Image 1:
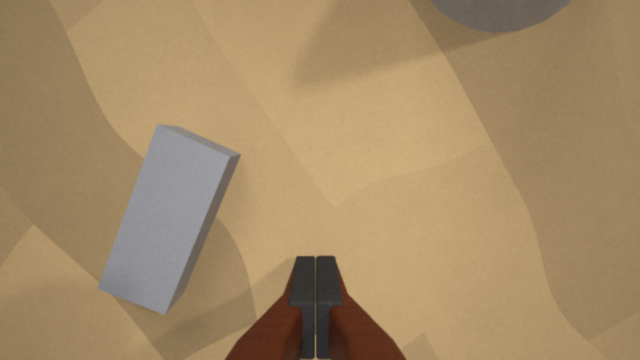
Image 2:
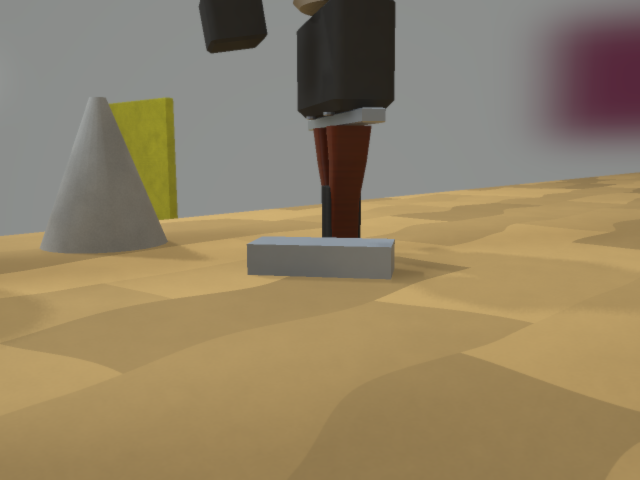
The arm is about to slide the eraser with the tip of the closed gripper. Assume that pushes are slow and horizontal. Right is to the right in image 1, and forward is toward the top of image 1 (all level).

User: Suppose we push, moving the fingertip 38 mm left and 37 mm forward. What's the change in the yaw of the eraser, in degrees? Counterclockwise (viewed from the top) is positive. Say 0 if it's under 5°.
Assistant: 30

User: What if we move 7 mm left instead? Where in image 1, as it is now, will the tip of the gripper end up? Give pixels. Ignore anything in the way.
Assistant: (295, 276)
